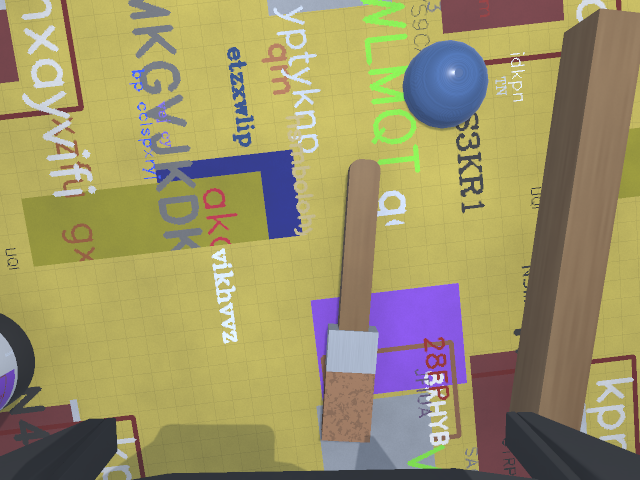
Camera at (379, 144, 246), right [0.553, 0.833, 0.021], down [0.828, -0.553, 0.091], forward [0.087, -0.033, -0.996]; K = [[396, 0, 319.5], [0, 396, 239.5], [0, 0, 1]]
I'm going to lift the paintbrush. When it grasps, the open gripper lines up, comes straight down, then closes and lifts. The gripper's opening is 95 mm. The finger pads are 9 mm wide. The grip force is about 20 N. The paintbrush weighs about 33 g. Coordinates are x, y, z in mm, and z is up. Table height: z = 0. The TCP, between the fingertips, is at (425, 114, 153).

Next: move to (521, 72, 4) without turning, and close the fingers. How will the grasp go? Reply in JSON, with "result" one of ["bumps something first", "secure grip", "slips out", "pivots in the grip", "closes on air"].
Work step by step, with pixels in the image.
Open fingertips: (267, 451) and (414, 449)
Their height above the table: 4 mm
Way in: clear.
Between the pads: nothing. They close 6 mm to the side of it.
Answer: {"result": "closes on air"}
